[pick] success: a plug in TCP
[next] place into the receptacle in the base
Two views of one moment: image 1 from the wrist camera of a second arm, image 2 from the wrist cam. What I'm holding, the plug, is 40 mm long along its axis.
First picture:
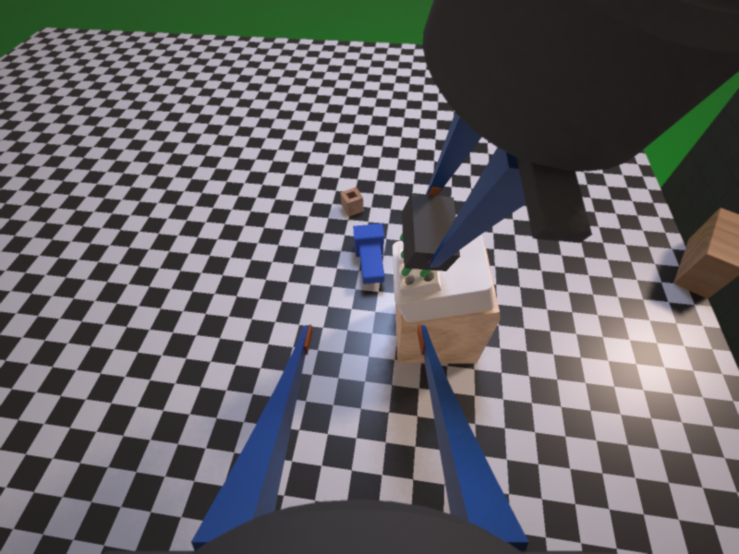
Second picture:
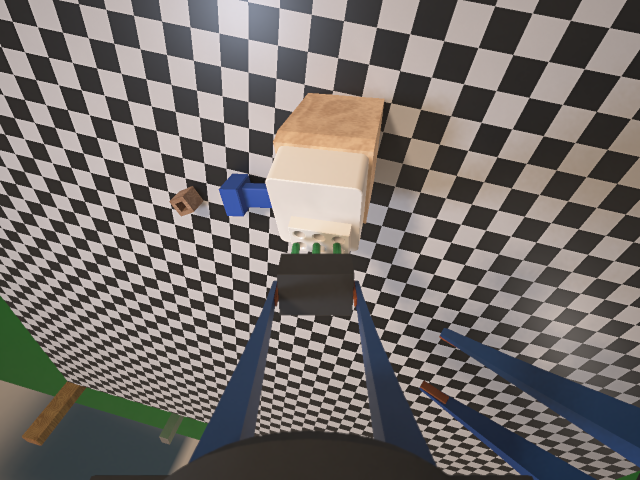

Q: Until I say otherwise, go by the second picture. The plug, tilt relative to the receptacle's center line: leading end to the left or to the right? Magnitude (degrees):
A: Left, 6°
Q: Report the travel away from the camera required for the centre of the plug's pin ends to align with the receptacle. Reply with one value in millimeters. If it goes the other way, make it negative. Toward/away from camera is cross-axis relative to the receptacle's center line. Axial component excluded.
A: -0.9
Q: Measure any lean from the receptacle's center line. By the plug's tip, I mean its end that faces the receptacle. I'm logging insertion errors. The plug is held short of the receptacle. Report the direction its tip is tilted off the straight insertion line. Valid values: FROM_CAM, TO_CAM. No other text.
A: FROM_CAM
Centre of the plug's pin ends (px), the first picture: (413, 256)
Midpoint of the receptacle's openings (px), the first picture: (417, 262)
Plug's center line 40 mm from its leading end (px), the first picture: (435, 223)
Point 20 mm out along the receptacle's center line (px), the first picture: (410, 243)
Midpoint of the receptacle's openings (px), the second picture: (319, 243)
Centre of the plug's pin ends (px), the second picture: (316, 254)
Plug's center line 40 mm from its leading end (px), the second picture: (315, 295)
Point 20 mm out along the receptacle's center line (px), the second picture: (312, 271)
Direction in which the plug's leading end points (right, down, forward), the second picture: [0.00, -0.46, 0.89]
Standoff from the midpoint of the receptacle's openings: 7.7 mm
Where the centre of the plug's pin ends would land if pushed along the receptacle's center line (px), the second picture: (319, 244)
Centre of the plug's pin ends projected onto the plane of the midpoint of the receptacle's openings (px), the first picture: (415, 263)
